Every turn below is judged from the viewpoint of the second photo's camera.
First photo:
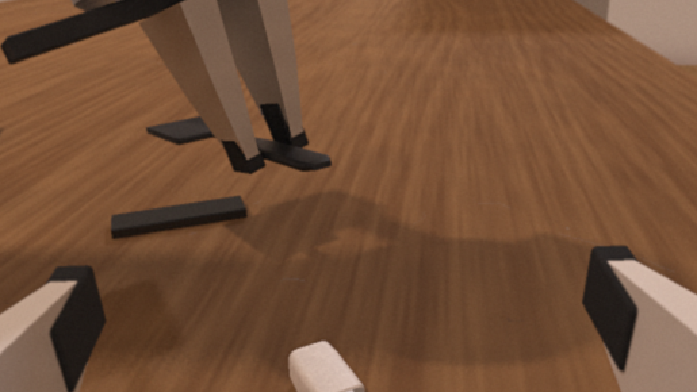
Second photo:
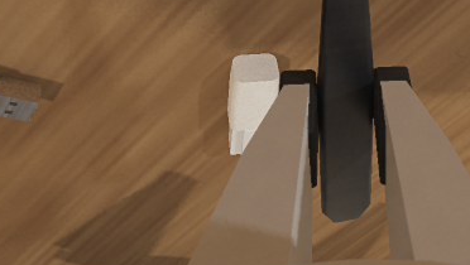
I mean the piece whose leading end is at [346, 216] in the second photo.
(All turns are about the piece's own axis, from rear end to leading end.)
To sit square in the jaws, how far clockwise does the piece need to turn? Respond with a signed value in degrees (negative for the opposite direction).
12
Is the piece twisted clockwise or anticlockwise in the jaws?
anticlockwise
